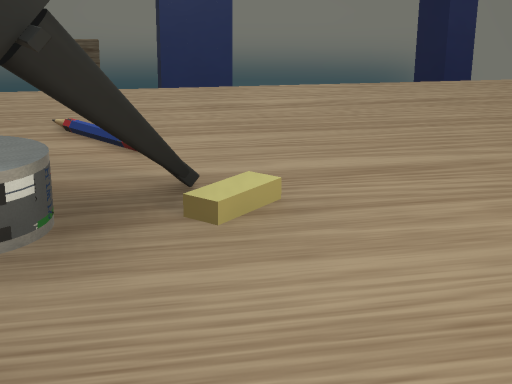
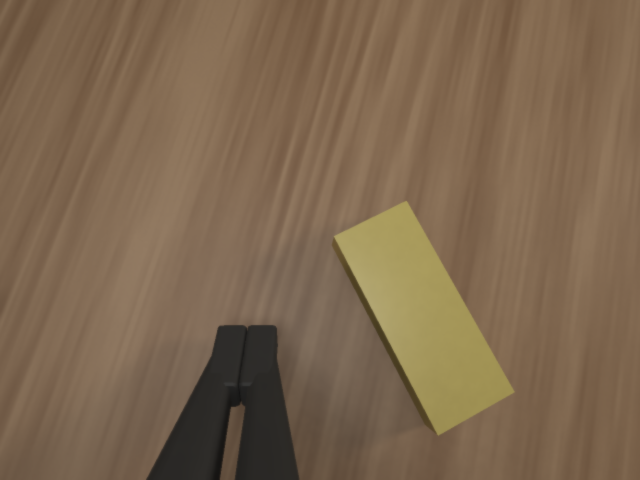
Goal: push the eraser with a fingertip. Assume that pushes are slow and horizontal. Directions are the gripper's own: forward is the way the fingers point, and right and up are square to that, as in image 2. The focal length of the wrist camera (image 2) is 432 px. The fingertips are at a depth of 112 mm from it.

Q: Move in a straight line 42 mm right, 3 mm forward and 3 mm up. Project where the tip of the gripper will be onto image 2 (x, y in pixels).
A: (407, 318)

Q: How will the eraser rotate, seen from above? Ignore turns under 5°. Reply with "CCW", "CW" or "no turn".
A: no turn

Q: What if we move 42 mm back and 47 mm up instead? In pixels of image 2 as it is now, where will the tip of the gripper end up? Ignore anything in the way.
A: (175, 331)
